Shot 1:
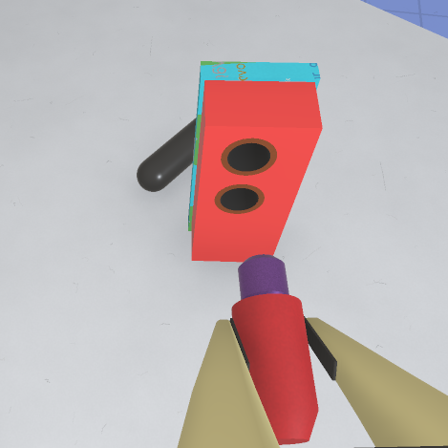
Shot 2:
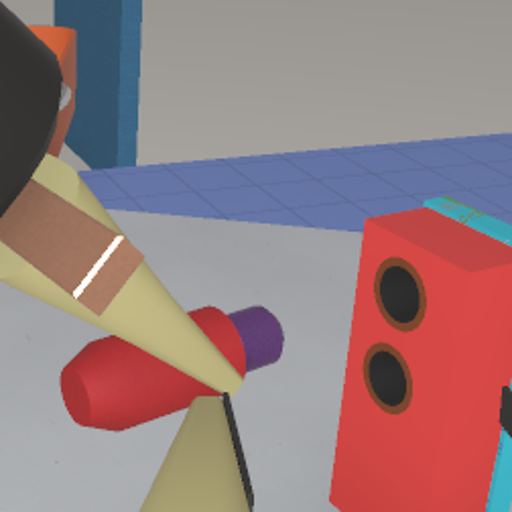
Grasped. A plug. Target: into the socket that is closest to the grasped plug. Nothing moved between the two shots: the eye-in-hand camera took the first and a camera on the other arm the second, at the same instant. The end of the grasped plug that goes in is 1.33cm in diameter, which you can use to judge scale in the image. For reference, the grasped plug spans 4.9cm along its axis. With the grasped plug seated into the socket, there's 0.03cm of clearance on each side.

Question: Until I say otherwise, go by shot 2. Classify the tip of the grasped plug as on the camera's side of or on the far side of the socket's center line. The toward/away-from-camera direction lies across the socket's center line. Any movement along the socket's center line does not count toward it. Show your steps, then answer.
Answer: Shot 2: tip at (270, 332), socket at (399, 294)
Shot 1: tip at (260, 261), socket at (248, 157)
Let g be the gap along the axis, d the offset away from shot 2's camera, and s the offset downward in shot 2
s ≈ 1.7 mm
In shot 2 it looks 28.7 mm out along the axis: 0.77 g + 0.64 d = 28.7
In shot 1 it looks 1.4 mm across the axis (right is positive): -0.93 d + 0.36 s = 1.4
Solving: g = 38.0 mm, d = -0.8 mm
Final answer: Camera's side
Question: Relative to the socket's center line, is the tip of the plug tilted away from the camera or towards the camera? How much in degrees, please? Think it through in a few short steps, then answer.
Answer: If it were straight, the plug would be seen about 57° from end-on
It's seen about 56° from end-on
Its tail end leans 57 - 56 = 1° towards the camera, so its tip points away from the camera
Final answer: Away, 1 deg
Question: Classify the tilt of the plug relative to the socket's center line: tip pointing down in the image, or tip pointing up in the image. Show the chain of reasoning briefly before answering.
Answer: Tip at (270, 332)
30 mm back along its center line: (156, 369)
If it were straight, that would be at (151, 360)
The difference has a component of 10.3 px down in the image
At about 4.84 px/mm, that's 10.3 / 4.84 = 2.1 mm
Its tail end leans asin(2.1 / 30) = 4° that way, so its tip points up in the image
Final answer: Up
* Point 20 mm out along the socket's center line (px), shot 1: (252, 208)
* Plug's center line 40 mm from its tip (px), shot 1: (278, 403)
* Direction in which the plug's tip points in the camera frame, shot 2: [0.85, -0.23, 0.46]
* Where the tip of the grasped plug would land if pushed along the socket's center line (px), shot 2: (403, 301)
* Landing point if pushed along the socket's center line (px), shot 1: (253, 159)
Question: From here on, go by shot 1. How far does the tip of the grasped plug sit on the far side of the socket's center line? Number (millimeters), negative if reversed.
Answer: 1.3
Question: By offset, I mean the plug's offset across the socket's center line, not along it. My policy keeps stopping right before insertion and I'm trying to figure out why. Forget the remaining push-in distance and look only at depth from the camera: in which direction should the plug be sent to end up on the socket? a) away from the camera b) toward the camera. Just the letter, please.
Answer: b
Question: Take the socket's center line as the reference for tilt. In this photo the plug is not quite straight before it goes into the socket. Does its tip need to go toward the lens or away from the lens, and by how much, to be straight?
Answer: Away from the lens, 3°
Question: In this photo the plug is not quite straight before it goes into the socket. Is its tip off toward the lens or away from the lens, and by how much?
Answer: Toward the lens, 3°
